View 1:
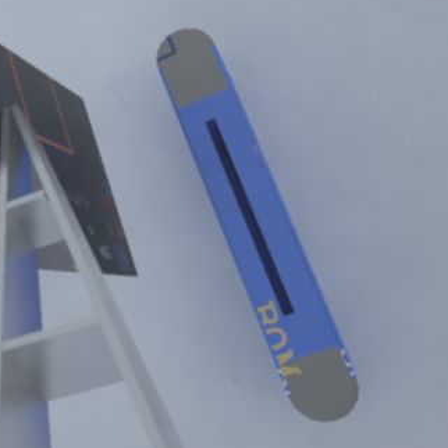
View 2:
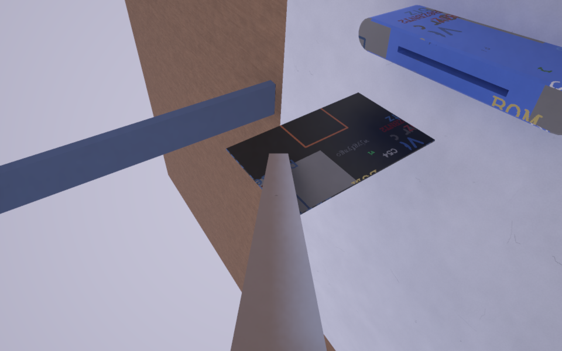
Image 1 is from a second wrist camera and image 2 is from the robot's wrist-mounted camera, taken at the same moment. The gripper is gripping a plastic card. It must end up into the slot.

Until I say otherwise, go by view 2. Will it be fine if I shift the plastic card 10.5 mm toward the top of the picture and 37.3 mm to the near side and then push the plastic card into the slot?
Not yet. Roll the plastic card 2° counterclockwise, as seen from its back end. Then make that move, and push it straight in.
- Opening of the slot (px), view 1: (247, 213)
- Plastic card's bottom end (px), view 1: (108, 185)
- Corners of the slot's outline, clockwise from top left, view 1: (204, 122), (214, 117), (294, 312), (283, 316)
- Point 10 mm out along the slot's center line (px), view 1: (243, 209)
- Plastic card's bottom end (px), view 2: (393, 114)
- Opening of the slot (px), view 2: (446, 68)
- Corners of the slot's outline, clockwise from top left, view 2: (398, 45), (508, 90), (506, 97), (397, 51)
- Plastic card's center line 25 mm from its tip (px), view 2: (358, 131)
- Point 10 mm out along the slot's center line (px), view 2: (431, 74)
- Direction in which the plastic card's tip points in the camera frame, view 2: [0.83, -0.40, 0.38]
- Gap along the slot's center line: 2.1 mm
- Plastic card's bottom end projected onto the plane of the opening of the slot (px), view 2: (396, 113)
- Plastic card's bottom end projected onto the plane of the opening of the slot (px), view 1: (110, 186)
